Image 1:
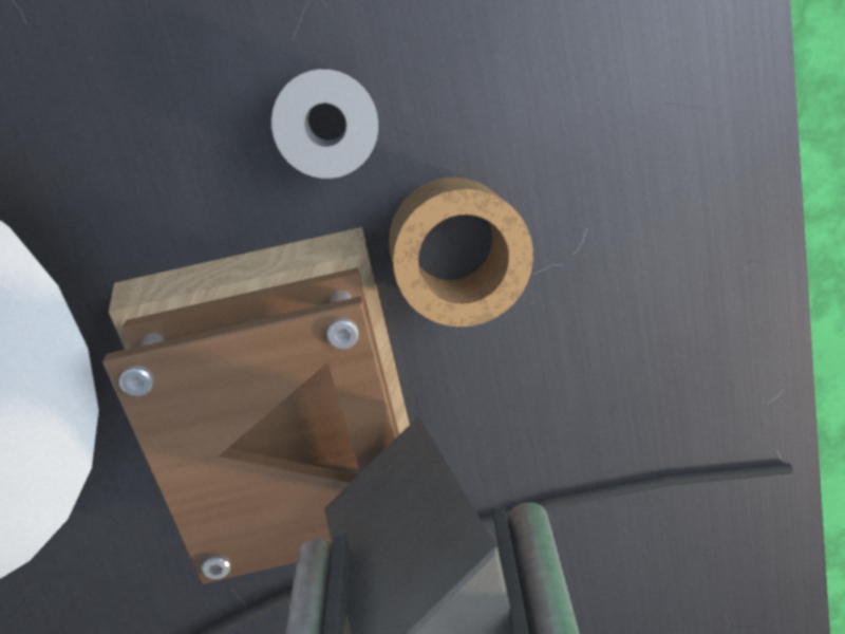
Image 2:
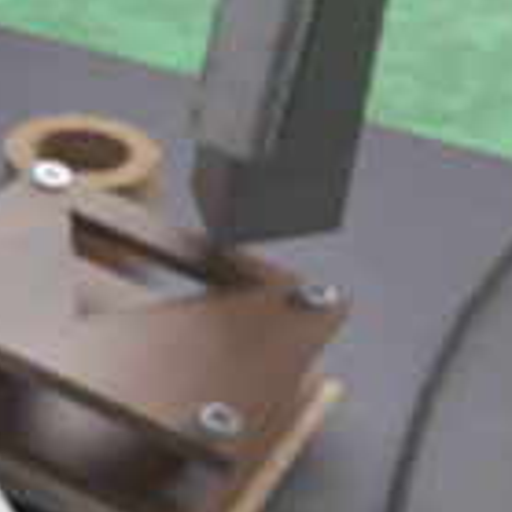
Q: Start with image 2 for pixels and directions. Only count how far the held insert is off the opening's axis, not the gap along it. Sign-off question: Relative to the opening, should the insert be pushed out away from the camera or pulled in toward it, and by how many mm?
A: In toward the camera, 14 mm
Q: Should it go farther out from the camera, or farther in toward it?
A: Farther in toward the camera, 14 mm.
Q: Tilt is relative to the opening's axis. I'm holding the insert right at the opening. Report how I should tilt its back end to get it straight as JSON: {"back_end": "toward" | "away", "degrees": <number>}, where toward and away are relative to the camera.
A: {"back_end": "toward", "degrees": 10}
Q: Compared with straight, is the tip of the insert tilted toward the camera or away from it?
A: The tip is tilted 10° toward the camera.
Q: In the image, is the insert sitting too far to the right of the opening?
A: Yes
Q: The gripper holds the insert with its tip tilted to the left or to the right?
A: The tip is tilted to the right.
